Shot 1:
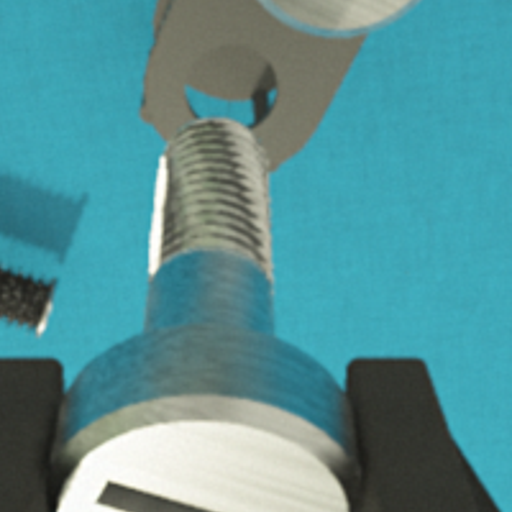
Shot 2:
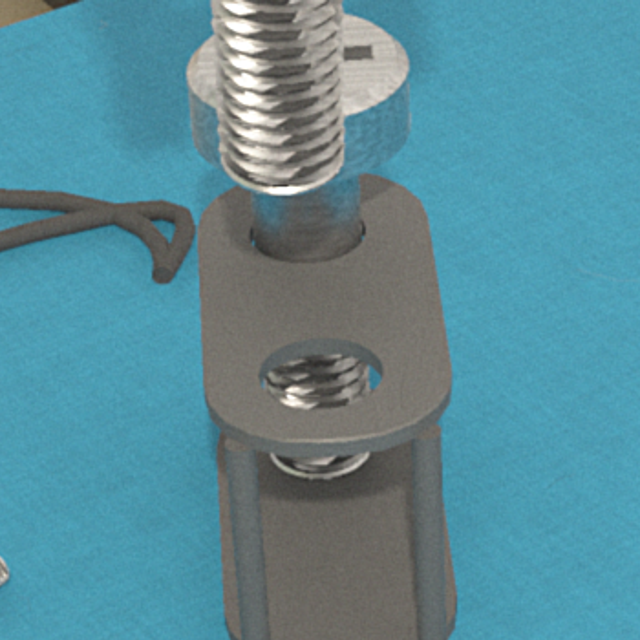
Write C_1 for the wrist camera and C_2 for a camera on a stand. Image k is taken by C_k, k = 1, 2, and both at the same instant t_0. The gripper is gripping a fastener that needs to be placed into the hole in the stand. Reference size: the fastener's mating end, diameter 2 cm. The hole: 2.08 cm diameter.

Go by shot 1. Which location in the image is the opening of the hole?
[231, 90]
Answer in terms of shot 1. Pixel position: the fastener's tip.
[214, 162]
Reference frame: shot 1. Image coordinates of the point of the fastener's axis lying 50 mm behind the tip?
[209, 337]
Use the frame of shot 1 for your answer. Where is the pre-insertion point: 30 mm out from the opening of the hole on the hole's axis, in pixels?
[235, 142]
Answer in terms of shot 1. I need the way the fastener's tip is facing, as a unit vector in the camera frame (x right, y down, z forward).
[0.02, -0.63, 0.78]
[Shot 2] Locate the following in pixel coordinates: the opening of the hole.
[321, 372]
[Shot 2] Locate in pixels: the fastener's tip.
[282, 161]
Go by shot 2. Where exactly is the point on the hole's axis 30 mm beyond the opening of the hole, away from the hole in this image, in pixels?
[312, 217]
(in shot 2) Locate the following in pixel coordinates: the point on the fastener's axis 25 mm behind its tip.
[278, 25]
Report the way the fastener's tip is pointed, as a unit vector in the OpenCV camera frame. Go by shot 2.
[-0.01, 0.67, 0.74]
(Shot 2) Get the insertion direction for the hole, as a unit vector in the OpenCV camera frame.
[0.02, 0.75, 0.66]
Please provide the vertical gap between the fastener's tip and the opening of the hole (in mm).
41 mm
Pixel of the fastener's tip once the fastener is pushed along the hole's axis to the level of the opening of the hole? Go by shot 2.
[296, 377]
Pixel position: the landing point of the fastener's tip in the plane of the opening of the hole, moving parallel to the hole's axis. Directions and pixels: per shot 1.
[212, 86]
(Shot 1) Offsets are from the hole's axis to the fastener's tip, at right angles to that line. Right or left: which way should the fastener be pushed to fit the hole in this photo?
It should be pushed to the right.
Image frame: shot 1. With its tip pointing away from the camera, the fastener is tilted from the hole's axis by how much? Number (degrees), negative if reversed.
-6
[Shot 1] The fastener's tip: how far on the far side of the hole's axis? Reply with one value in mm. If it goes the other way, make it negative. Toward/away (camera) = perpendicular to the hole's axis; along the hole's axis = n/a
-1
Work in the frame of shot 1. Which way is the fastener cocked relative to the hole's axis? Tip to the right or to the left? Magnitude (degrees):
right, 2°
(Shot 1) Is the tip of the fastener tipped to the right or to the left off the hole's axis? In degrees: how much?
right, 2°
